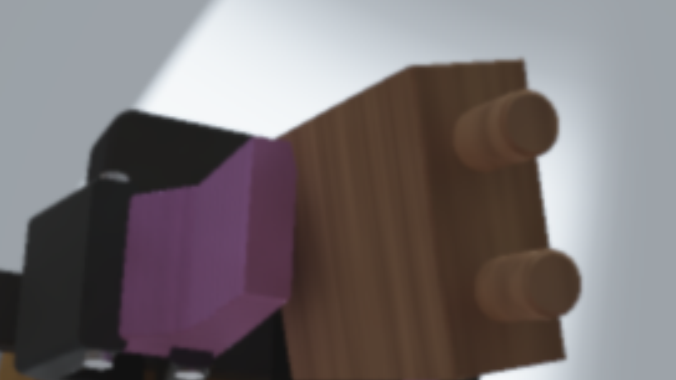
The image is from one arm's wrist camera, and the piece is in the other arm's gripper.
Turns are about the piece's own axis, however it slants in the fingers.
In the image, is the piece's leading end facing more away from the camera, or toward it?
Toward
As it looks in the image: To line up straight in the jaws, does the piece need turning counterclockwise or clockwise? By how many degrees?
16.5° clockwise
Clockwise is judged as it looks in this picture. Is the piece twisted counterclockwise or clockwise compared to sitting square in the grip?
Counterclockwise
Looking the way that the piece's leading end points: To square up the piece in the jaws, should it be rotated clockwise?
No
